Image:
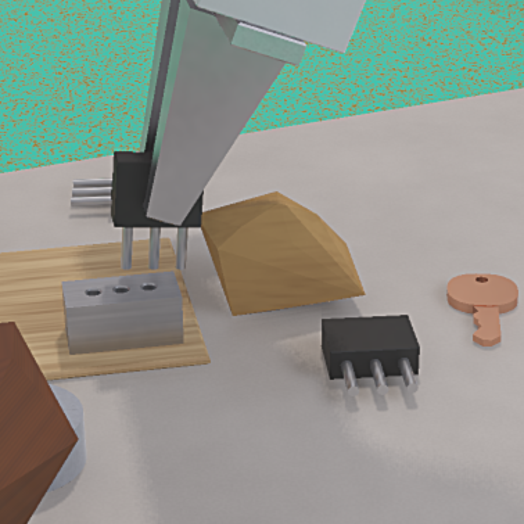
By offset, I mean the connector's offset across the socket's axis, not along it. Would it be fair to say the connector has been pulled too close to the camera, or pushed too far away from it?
pushed
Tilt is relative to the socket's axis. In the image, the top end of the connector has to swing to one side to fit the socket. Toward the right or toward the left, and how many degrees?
Toward the left, 5.5°
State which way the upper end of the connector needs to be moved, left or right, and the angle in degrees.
Left, 5.5 degrees
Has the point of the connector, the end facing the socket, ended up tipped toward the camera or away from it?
Toward the camera
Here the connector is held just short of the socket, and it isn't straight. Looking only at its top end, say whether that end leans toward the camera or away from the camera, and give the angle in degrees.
Away from the camera, 2.6°
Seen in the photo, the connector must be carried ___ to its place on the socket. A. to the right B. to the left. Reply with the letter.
B
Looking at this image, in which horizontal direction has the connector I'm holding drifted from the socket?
To the right.
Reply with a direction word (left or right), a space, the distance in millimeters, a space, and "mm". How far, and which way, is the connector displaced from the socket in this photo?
right 9.6 mm
